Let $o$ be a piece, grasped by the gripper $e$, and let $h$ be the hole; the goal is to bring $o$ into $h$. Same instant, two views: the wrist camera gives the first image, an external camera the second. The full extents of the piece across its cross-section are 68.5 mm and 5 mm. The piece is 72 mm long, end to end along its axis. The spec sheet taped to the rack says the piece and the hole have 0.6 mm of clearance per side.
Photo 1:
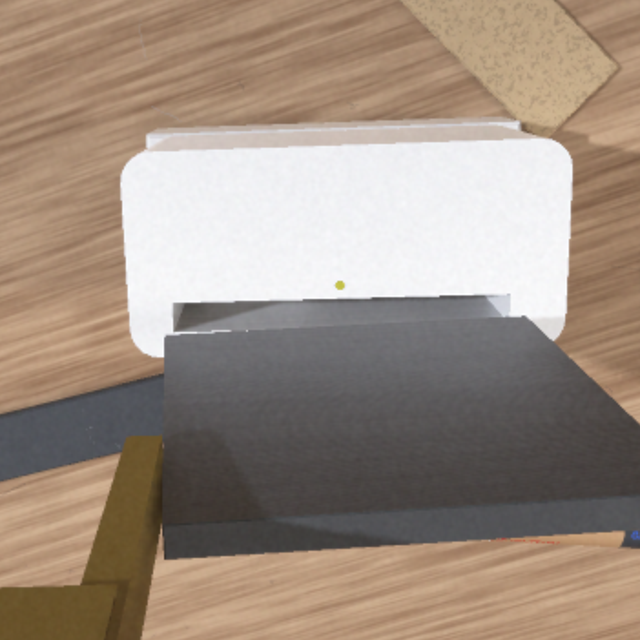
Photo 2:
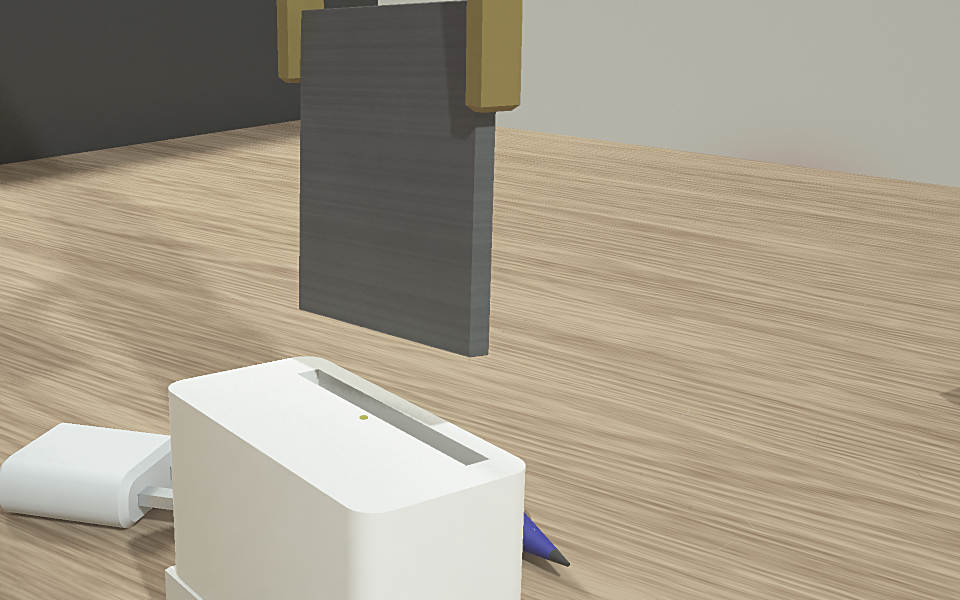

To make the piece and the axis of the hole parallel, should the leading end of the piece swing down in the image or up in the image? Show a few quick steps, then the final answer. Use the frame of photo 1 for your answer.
Leading end at (346,337)
50 mm back along its center line: (401,450)
If it were straight, that would be at (368,426)
The difference has a component of 25.2 px down in the image
At about 6.57 px/mm, that's 25.2 / 6.57 = 3.8 mm
Its tail end leans asin(3.8 / 50) = 4° that way, so its leading end points up in the image
Answer: down

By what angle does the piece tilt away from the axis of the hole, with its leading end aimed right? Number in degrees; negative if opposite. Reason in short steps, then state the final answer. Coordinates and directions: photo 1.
Leading end at (346,337)
50 mm back along its center line: (401,450)
If it were straight, that would be at (368,426)
The difference has a component of 35.2 px right
At about 7.0 px/mm, that's 35.2 / 7.0 = 5.0 mm
Its tail end leans asin(5.0 / 50) = 6° that way, so its leading end points left
Answer: -6

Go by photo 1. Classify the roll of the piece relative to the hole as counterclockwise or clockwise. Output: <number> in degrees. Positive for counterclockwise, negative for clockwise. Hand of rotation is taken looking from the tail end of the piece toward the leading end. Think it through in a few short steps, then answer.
Across its leading end, its midline runs from (165,347) to (524,327)
Matched to the hole, that would run from (165,347) to (524,327)
So it's rolled about 0°
Answer: 0
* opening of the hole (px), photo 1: (340,313)
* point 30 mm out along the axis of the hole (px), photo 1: (349,351)
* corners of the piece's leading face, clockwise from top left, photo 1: (164,334), (525,315), (524,340), (166,359)
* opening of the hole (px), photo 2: (385,412)
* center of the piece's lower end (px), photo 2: (385,330)
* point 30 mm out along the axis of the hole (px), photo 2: (386,287)
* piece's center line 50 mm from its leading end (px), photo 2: (389,106)
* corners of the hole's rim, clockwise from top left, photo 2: (296,373), (318,369), (490,459), (466,465)
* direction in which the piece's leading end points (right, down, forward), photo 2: [-0.03, 0.99, 0.15]
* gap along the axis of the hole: 19.8 mm
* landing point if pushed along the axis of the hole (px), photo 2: (385,412)
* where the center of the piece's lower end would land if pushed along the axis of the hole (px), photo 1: (340,313)
